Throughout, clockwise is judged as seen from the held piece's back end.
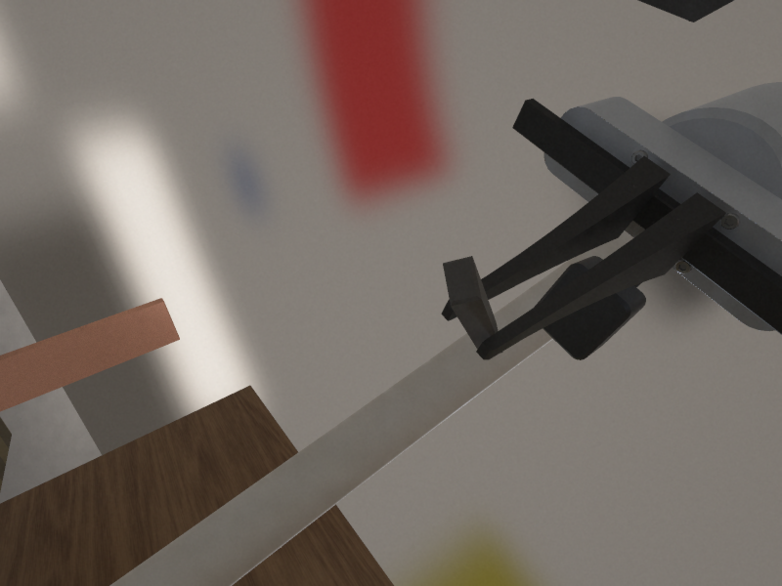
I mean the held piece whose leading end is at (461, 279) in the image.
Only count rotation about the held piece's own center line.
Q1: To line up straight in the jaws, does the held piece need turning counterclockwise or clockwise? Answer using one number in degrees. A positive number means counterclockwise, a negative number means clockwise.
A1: -31
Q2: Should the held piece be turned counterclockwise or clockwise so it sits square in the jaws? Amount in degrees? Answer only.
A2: clockwise, 31 degrees
